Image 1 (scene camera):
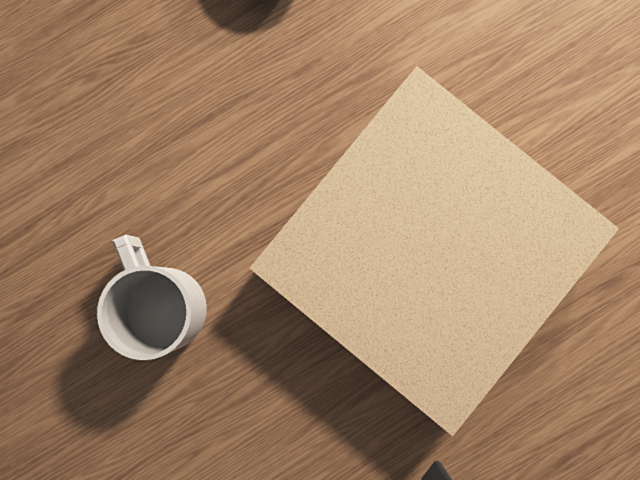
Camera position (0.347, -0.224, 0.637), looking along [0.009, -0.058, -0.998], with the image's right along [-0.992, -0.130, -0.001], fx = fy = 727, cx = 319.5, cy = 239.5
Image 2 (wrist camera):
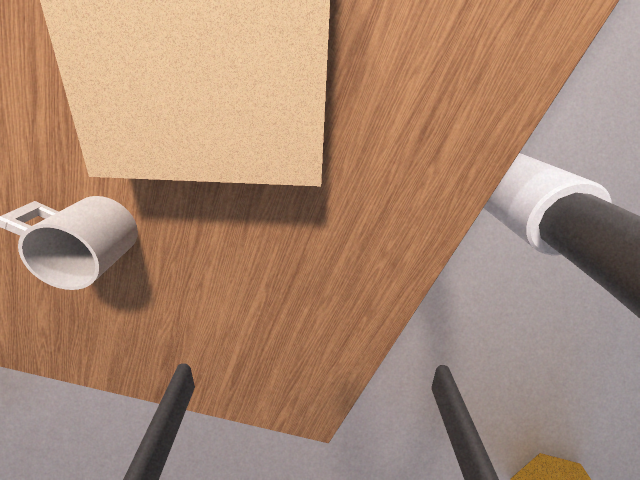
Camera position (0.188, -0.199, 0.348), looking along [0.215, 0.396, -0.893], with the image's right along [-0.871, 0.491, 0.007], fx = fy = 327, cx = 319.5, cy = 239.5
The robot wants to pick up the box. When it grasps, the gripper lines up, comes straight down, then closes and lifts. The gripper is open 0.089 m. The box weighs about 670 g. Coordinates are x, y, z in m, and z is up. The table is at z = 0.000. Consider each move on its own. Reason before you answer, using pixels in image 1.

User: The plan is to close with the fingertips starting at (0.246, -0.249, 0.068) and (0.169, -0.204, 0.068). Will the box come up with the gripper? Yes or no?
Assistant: Open fingertips: (453, 268) and (544, 338)
Their height above the table: 0.068 m
Way in: clear.
Between the pads: nothing. They close 0.007 m short of it.
Answer: No

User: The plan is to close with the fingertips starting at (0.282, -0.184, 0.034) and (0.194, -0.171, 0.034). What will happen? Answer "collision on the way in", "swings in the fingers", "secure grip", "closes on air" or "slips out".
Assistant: Open fingertips: (393, 341) and (497, 371)
Their height above the table: 0.034 m
Way in: a finger hits the box at (396, 336).
Answer: collision on the way in
